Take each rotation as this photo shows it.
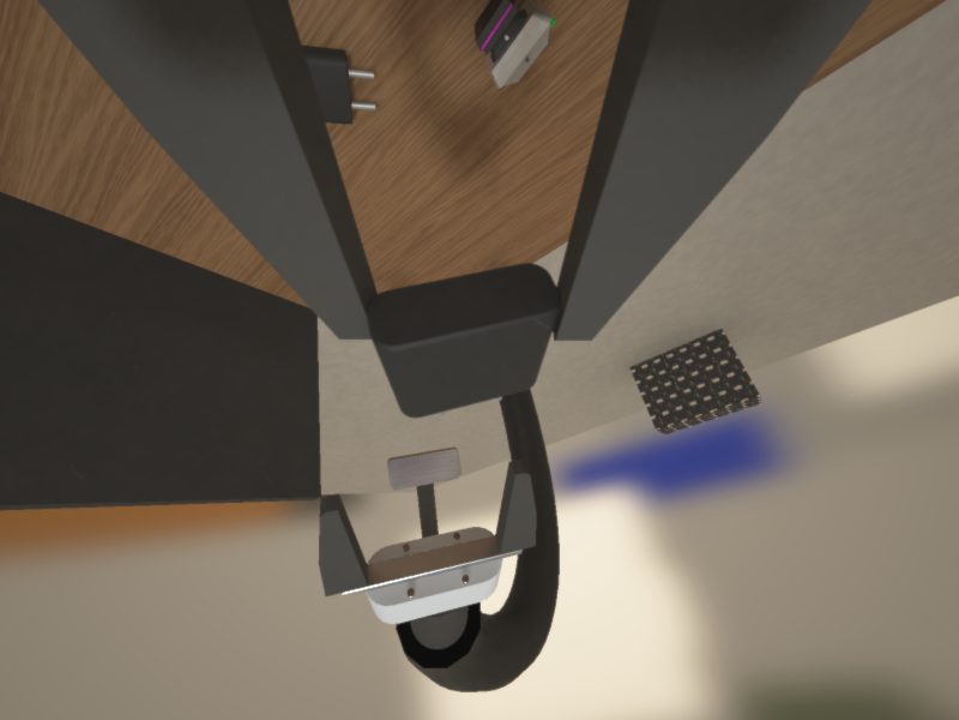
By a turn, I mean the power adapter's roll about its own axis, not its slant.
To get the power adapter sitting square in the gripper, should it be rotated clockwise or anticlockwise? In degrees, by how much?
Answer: Clockwise, 16°
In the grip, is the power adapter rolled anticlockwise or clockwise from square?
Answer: Anticlockwise
